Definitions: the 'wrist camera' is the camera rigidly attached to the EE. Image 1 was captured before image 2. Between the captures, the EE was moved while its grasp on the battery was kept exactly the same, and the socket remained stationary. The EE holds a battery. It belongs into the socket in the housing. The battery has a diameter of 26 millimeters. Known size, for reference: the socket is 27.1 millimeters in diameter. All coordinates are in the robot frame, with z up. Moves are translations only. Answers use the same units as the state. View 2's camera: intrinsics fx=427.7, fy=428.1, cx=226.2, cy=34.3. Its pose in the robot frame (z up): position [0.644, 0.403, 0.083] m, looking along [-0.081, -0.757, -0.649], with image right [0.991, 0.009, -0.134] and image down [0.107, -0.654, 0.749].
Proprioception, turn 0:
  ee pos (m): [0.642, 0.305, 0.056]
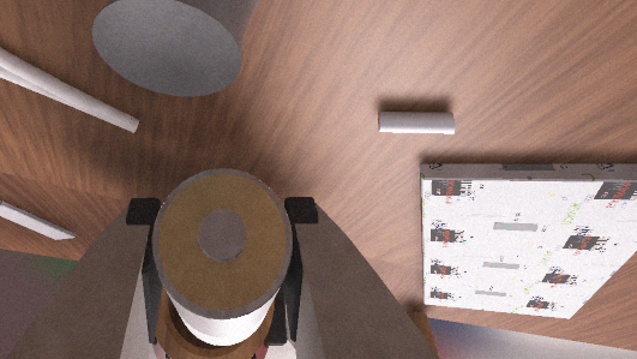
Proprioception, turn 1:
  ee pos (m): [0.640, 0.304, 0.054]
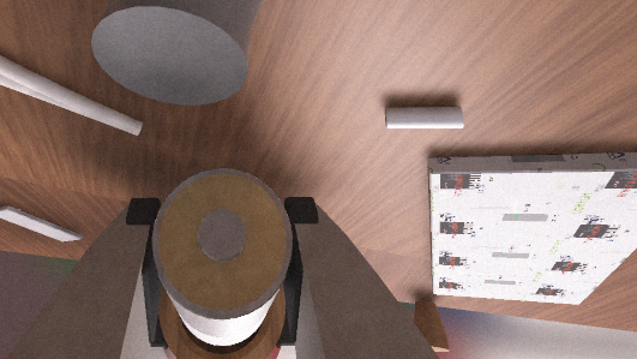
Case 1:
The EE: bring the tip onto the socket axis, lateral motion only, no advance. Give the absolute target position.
[0.640, 0.304, 0.054]

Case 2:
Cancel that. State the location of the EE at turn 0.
[0.642, 0.305, 0.056]

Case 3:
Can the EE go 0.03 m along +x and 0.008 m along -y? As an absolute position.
[0.670, 0.296, 0.054]
